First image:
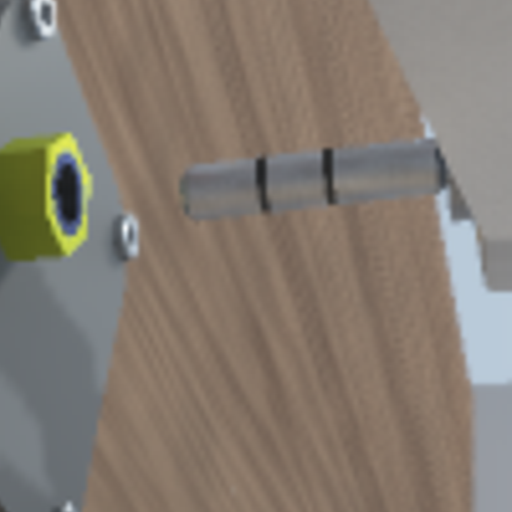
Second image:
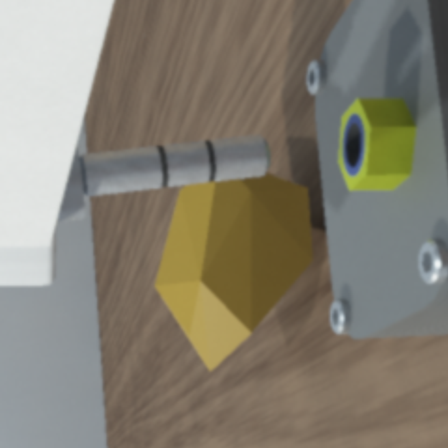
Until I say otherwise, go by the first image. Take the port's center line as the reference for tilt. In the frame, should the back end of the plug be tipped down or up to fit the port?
down
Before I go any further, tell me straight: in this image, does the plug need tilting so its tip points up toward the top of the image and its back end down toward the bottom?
Yes
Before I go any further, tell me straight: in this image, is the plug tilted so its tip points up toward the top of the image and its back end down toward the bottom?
No
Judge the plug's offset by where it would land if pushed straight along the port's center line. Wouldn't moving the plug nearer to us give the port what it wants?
Yes
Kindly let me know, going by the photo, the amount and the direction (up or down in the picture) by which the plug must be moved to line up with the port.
Up, 1 mm
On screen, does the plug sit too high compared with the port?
No
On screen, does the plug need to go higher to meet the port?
Yes
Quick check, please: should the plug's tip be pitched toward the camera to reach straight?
No
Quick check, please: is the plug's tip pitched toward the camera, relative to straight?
Yes
